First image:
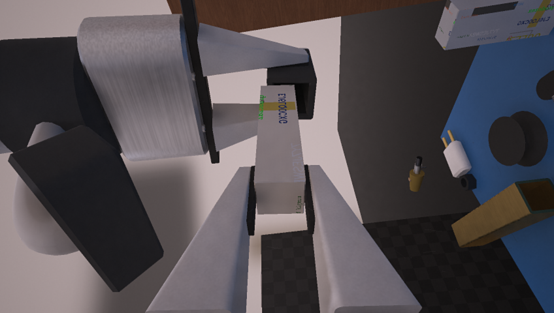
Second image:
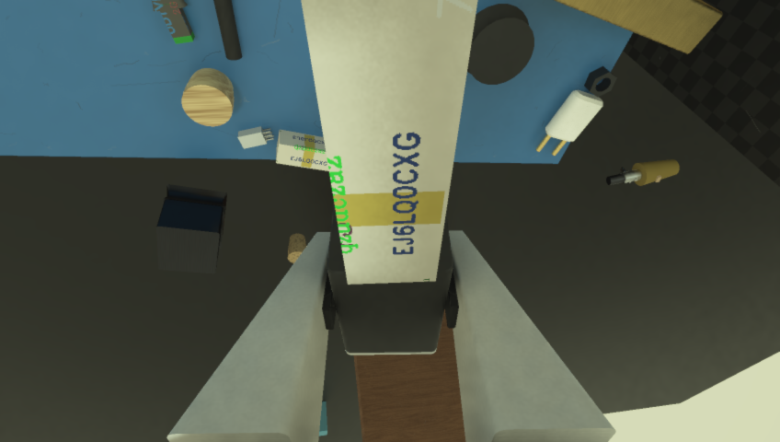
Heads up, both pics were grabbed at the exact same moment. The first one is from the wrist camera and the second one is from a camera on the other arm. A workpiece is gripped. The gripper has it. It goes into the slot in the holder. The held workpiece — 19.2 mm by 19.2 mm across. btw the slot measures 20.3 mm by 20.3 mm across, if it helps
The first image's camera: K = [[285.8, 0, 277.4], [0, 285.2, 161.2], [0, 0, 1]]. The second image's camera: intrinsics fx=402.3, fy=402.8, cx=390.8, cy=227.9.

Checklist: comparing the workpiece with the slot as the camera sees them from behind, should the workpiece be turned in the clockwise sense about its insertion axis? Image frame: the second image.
Yes
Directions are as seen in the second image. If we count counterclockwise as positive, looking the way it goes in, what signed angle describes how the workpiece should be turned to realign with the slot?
-2°
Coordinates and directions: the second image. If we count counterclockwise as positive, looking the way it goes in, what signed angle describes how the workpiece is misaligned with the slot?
2°
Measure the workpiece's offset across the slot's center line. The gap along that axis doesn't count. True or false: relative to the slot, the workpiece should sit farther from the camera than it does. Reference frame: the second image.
True
